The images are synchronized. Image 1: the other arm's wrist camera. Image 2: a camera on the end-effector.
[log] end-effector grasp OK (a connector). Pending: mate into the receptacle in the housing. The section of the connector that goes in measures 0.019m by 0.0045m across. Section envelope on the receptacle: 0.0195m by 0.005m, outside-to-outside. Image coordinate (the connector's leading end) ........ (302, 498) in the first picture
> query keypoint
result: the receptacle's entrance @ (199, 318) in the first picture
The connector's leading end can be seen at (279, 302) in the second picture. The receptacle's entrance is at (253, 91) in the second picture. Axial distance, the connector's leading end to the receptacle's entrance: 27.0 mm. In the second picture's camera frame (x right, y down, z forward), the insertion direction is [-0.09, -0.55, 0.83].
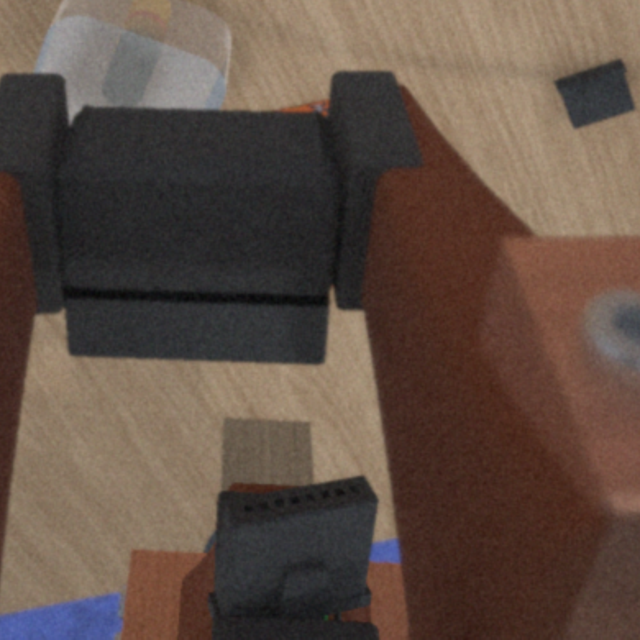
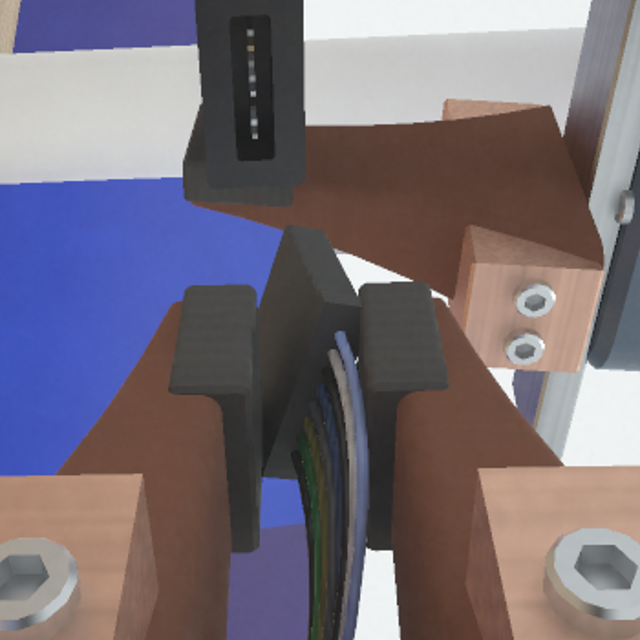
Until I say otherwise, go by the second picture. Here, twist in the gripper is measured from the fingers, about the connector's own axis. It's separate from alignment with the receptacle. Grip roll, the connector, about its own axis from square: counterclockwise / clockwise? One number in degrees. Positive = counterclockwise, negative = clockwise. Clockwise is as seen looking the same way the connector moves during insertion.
-18
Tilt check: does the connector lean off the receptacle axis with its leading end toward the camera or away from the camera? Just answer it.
away
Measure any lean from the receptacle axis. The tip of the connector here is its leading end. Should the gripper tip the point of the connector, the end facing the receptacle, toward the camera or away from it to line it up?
Toward the camera
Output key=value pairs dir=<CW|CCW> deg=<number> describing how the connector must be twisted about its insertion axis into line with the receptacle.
dir=CCW deg=19
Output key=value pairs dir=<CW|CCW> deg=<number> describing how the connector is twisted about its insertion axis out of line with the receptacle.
dir=CW deg=19
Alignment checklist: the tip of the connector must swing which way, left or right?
right
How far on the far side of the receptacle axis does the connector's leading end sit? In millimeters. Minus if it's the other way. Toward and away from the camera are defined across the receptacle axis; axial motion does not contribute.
+12.8
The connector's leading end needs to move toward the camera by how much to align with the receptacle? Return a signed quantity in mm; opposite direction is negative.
+12.8
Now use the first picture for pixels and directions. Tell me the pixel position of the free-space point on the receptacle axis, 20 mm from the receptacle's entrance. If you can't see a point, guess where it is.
(198, 446)
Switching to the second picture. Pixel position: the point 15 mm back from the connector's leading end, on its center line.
(312, 383)
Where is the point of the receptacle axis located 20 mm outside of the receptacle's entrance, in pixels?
(260, 168)
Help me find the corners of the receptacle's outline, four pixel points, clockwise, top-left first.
(228, 16), (270, 14), (275, 159), (237, 161)
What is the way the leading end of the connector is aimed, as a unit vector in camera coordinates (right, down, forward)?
[-0.23, -0.49, 0.84]
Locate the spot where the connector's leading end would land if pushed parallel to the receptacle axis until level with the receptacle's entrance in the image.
(266, 180)
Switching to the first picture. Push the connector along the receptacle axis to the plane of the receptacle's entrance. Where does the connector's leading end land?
(315, 329)
